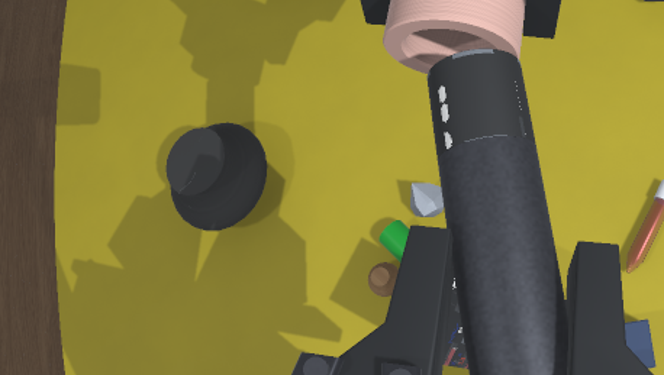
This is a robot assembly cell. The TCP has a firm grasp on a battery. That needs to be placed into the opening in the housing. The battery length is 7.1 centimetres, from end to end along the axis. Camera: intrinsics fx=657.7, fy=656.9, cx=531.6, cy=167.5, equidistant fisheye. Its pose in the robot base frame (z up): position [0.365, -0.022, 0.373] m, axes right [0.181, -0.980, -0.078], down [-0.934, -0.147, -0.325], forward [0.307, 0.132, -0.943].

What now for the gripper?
Swing the battery's rear end 14° left and 5° farther from the camera, pivoting on its tip. Move the battery 6 mm left and 3 mm farther from the camera. Then guide it straight in.

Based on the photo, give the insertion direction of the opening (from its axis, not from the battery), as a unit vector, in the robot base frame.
[1.00, 0.09, 0.04]

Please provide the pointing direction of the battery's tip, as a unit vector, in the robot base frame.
[0.94, 0.35, 0.02]
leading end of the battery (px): (473, 71)
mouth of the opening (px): (450, 52)
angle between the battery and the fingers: 17°
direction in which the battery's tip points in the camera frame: [-0.17, -0.93, 0.31]
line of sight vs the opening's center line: 65°
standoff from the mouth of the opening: 5 mm
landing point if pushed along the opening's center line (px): (476, 49)
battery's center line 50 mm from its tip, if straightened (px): (446, 298)
